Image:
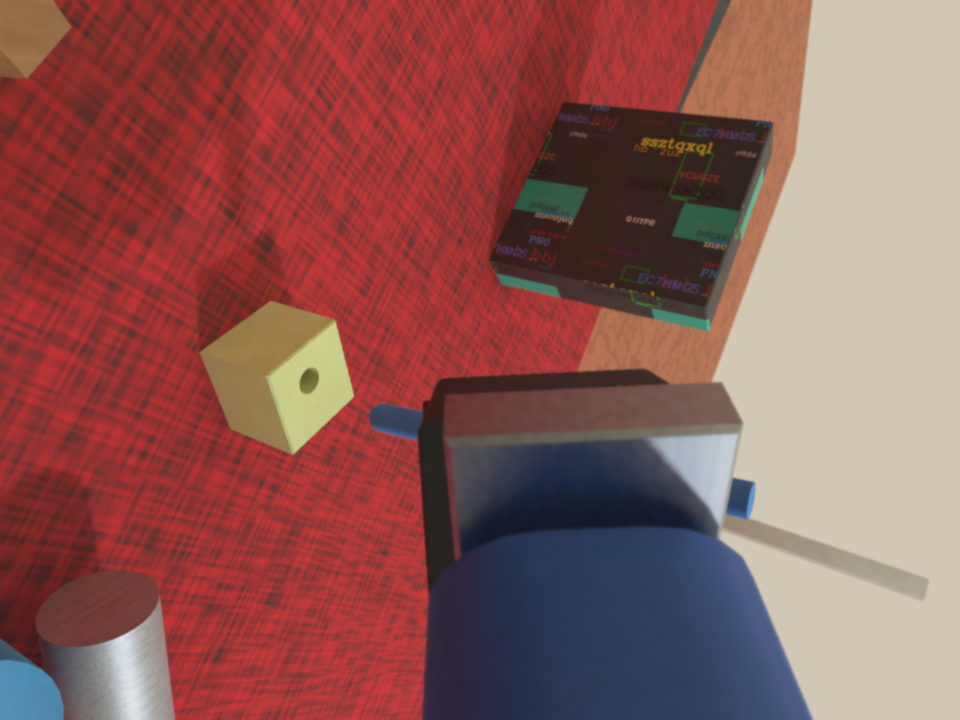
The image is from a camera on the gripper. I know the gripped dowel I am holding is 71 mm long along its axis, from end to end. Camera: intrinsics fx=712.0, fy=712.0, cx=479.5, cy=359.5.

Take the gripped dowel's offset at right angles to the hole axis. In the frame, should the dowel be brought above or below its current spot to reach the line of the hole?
Above

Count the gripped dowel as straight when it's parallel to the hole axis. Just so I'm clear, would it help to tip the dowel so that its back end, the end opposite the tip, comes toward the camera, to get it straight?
No

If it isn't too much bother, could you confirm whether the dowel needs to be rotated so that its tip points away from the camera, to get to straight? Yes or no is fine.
No

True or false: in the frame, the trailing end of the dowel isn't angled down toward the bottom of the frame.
True
